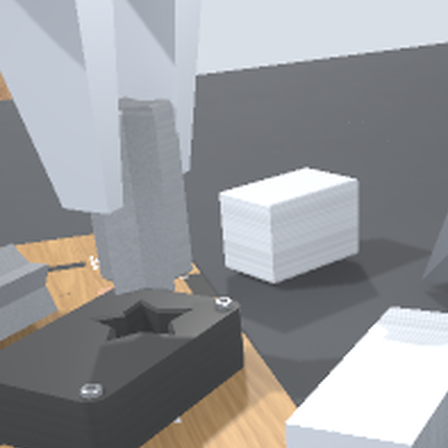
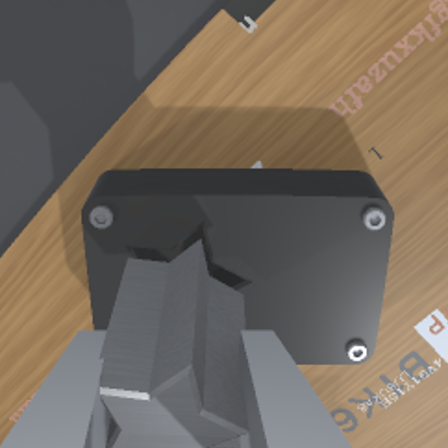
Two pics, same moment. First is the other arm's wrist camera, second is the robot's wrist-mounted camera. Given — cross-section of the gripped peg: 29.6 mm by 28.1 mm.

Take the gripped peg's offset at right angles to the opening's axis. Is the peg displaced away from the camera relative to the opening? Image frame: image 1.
No

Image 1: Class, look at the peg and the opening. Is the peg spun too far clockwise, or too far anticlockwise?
clockwise

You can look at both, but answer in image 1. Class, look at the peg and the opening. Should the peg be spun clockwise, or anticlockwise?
anticlockwise

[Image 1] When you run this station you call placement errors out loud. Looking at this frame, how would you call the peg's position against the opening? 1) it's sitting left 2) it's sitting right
2

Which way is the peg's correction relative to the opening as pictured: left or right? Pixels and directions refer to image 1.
Left
